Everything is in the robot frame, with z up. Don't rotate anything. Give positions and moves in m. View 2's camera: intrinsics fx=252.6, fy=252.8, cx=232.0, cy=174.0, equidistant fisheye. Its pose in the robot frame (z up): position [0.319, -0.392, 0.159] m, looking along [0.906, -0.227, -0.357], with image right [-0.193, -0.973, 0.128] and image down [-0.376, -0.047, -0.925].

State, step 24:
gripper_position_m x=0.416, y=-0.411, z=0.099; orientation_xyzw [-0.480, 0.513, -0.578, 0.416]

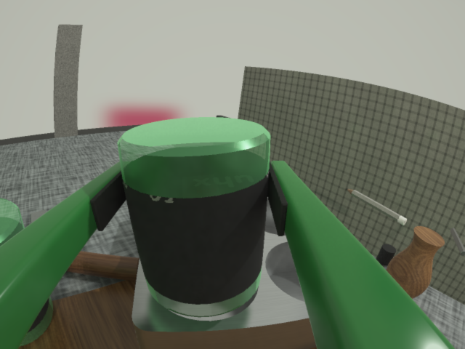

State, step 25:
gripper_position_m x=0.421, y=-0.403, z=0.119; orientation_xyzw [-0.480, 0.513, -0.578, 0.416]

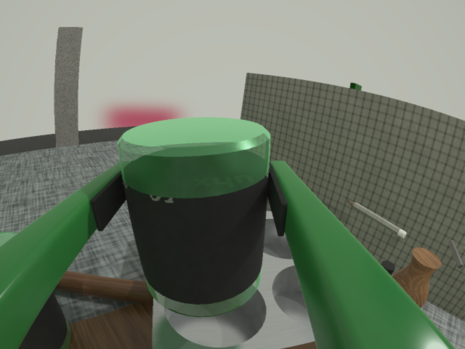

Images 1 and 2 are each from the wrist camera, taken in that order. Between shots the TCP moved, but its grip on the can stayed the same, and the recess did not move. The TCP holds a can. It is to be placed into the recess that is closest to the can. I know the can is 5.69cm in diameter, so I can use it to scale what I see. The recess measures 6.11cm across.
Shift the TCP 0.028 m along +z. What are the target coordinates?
x=0.421, y=-0.403, z=0.147
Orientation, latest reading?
[-0.480, 0.513, -0.578, 0.416]
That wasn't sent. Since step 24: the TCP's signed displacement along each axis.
x=0.005, y=0.008, z=0.020
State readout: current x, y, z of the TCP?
x=0.421, y=-0.403, z=0.119
